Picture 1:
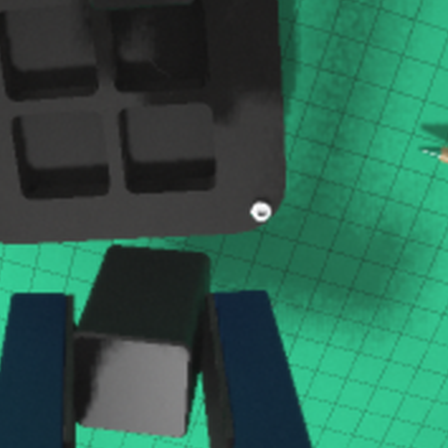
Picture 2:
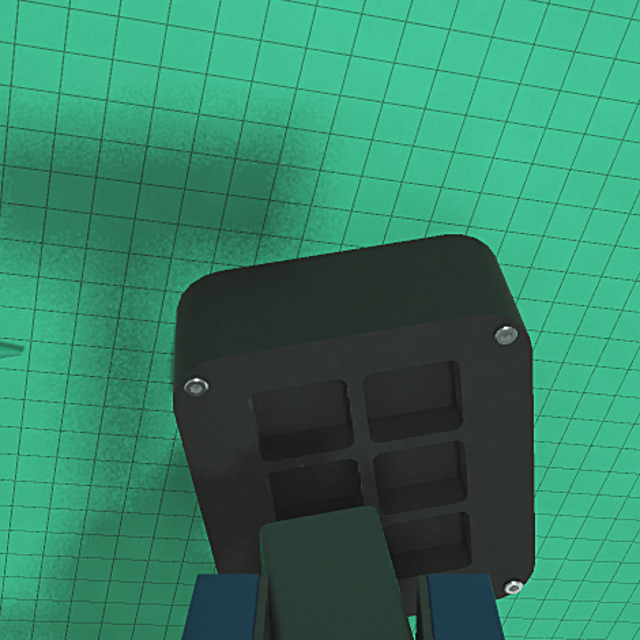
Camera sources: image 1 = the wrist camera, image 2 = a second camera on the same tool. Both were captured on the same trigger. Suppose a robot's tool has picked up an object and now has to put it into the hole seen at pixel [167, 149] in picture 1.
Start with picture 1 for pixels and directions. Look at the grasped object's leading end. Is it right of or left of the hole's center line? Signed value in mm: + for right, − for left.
1.4
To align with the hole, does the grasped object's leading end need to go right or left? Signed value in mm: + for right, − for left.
-1.4
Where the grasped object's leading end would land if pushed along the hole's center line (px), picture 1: [168, 200]
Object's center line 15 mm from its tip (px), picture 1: [144, 339]
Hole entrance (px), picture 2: [302, 421]
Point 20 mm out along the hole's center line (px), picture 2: [312, 506]
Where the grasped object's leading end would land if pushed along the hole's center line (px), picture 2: [299, 378]
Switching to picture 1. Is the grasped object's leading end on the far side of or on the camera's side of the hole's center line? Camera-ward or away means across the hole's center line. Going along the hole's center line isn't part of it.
Far side
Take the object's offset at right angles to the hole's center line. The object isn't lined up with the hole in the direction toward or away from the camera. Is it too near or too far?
Too far
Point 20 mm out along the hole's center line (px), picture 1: [162, 190]
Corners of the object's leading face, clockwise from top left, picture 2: [261, 523], [373, 504], [372, 577], [266, 597]
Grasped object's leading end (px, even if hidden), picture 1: [157, 292]
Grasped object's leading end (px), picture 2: [318, 551]
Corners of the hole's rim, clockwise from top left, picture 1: [116, 108], [211, 102], [217, 189], [126, 194]
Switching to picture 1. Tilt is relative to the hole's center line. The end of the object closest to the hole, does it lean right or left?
It leans right.
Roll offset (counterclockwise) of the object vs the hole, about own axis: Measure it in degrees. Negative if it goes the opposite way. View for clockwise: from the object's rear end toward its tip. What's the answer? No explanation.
-6
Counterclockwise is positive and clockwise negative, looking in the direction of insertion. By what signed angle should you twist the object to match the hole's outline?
+6°
